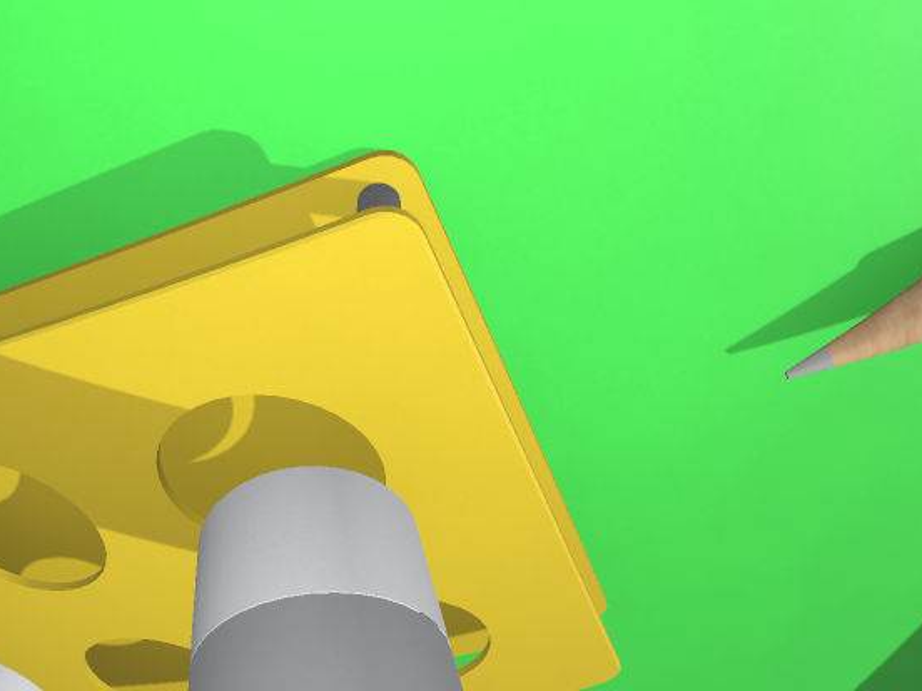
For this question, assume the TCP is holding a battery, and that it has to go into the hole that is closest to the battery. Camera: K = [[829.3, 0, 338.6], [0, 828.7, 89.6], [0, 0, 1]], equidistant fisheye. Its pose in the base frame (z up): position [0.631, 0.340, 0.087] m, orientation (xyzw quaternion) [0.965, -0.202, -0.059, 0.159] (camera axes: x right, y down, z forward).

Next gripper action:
Tilt the battery's back end 6.9 degrees left and 10.1 degrees to the far side, pivoting on its tip. Shift the battery 6 mm left and 4 mm to the near side. Then guide it straight in.

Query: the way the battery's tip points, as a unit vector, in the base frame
[-0.19, -0.09, -0.98]

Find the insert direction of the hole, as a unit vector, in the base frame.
[0.00, 0.00, -1.00]

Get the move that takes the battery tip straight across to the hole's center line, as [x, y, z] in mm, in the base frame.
[-2.9, 6.3, 0.0]

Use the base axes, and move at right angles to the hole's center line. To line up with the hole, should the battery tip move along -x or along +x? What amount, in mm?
-x, 3 mm

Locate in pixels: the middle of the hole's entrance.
(269, 480)

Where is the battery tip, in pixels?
(309, 549)

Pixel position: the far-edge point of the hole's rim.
(262, 549)

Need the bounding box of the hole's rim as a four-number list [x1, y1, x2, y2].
[157, 394, 386, 550]

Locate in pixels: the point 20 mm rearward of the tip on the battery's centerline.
(321, 673)

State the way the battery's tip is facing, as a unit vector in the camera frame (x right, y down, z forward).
[-0.09, -0.18, 0.98]

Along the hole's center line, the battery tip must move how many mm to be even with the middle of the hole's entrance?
7 mm

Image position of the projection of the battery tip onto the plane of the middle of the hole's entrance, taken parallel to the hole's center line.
(313, 506)

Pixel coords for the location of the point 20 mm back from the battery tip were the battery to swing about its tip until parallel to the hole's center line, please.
(294, 690)
